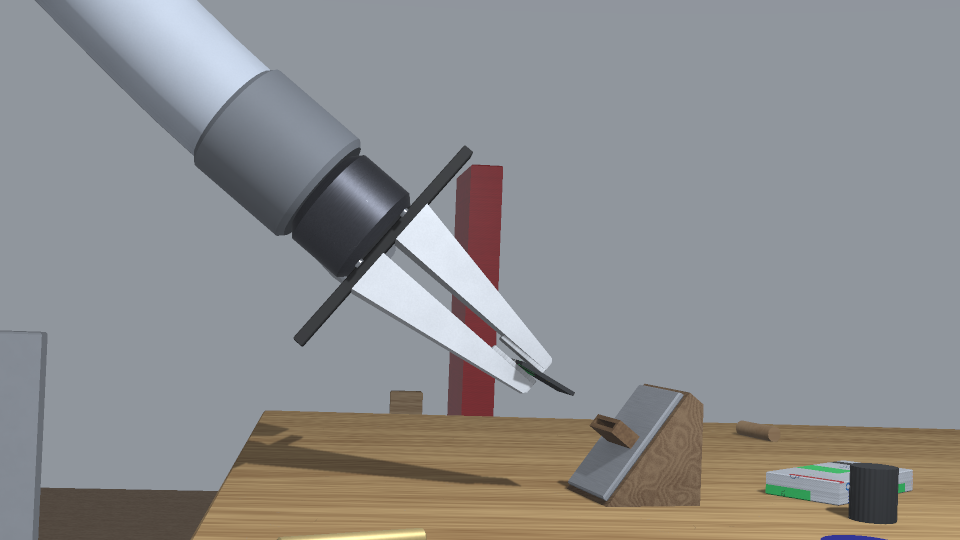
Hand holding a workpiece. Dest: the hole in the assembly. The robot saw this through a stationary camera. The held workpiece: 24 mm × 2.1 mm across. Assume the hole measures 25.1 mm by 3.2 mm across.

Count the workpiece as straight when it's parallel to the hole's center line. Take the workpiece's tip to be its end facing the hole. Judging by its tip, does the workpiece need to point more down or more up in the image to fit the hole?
down
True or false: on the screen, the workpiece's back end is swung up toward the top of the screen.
False
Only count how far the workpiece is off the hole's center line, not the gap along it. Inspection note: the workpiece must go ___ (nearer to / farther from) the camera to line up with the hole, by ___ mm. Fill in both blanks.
Farther from, 3.0 mm
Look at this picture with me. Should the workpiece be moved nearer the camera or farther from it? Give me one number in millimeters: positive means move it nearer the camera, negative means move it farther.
-3.0 mm
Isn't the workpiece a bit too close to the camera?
Yes
